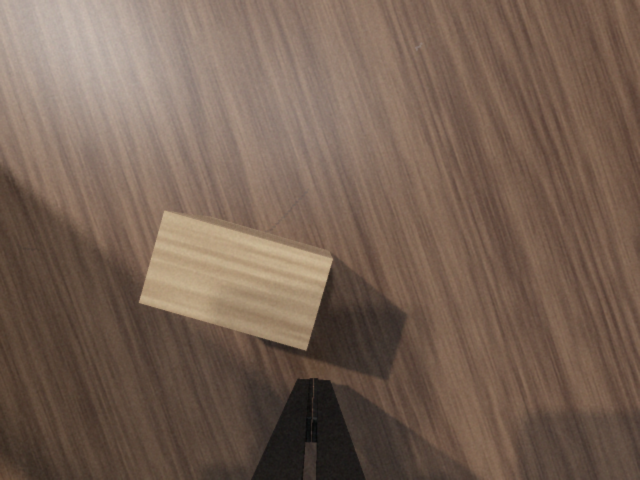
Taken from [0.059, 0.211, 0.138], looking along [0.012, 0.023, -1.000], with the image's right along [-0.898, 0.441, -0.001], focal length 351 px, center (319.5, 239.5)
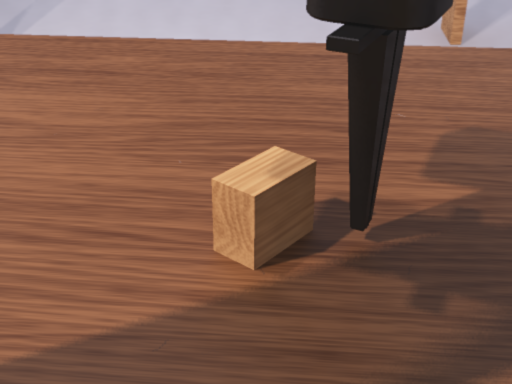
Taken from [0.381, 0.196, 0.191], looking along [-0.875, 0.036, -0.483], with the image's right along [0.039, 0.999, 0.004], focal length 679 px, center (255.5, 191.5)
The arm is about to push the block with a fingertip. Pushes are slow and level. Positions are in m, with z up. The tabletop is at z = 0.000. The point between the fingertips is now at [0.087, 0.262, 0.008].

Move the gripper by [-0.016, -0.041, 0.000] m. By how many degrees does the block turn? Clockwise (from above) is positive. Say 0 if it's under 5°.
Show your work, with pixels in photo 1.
The push goes from [313, 387] to [304, 269].
In photo 1, it goes mostly up.
The center of mass is at [250, 272]. Projected to the push's height, it's at [256, 268].
The push's line passes right of the center of mass.
Pushing up, right of the center of mass, turns it counterclockwise.
Answer: -36
